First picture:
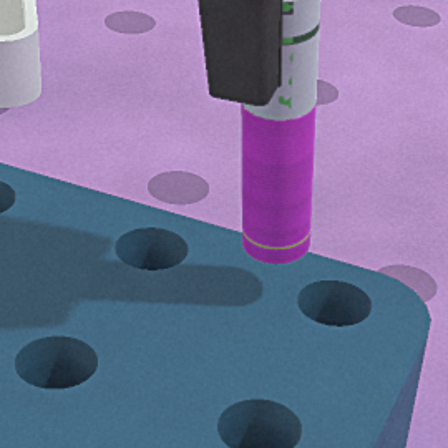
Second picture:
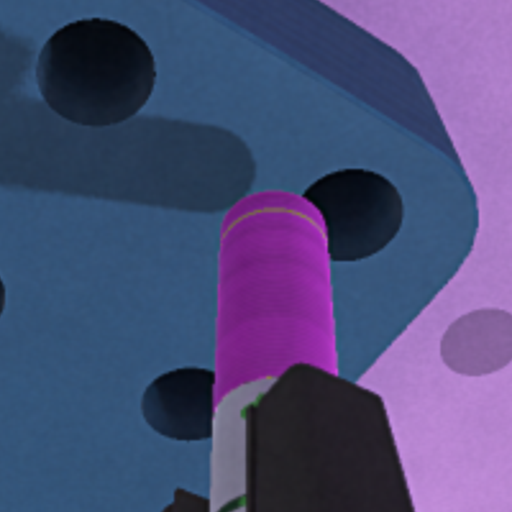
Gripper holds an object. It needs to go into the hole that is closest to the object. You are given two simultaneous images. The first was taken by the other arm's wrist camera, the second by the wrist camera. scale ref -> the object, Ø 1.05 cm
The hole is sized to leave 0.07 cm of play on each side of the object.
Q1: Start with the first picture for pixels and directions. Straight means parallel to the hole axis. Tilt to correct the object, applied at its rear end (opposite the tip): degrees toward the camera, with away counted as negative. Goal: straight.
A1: -5.0°
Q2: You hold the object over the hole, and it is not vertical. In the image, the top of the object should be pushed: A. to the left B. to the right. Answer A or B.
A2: B
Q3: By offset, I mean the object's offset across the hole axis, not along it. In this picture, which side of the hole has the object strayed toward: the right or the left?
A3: It has strayed toward the left.
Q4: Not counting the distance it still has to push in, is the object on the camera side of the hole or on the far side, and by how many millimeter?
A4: On the far side, 1.3 mm.
